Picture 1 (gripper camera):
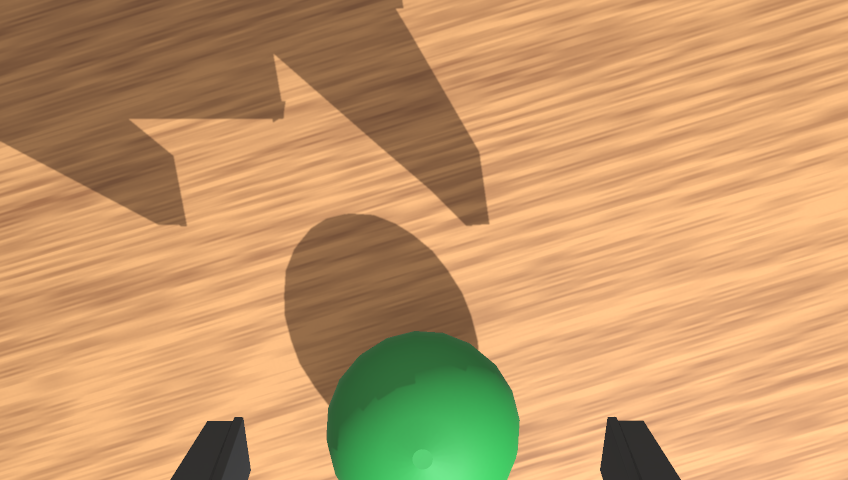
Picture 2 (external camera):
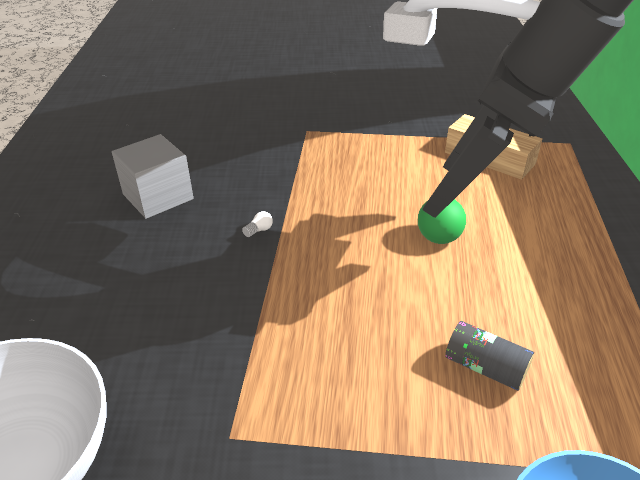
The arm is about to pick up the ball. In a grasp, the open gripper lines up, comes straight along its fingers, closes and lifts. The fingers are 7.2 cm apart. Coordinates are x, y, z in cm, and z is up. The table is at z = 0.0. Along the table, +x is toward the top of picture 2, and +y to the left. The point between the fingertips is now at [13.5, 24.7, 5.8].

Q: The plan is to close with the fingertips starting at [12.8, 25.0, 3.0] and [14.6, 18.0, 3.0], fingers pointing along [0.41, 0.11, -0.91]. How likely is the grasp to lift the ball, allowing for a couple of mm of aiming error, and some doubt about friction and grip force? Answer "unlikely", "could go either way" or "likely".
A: unlikely
